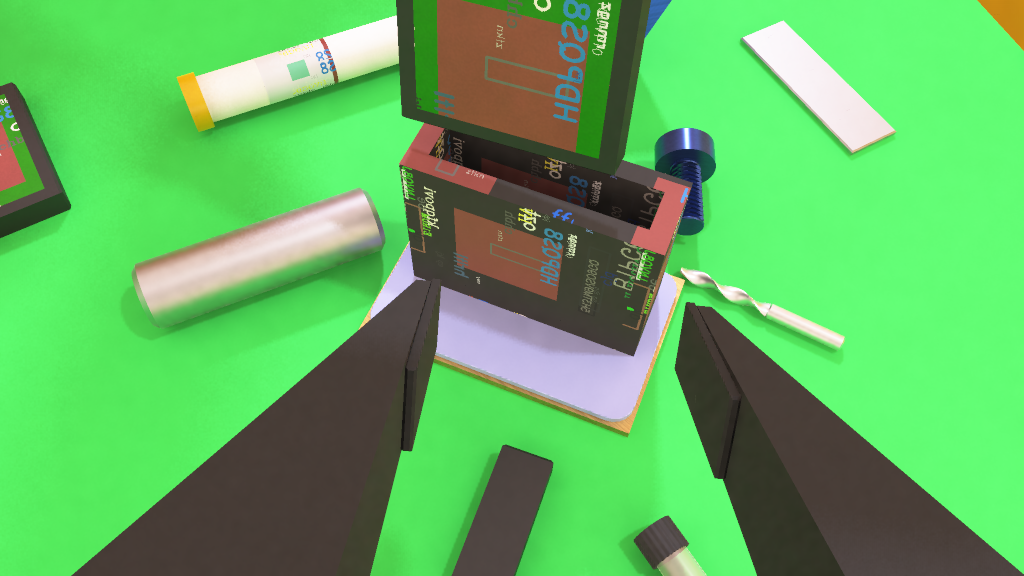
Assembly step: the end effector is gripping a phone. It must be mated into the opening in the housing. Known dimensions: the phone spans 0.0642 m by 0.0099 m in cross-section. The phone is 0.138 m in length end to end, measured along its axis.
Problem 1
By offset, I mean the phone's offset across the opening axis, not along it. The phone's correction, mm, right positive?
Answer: 10.5 mm
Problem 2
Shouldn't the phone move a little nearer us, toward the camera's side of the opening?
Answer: Yes
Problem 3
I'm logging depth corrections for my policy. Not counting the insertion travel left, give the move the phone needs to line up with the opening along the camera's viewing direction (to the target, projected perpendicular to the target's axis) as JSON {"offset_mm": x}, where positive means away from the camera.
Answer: {"offset_mm": -2.4}
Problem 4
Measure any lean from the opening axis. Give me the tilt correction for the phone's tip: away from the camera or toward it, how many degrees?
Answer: Away from the camera, 13°
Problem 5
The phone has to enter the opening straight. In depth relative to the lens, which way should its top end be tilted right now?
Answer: Toward the lens
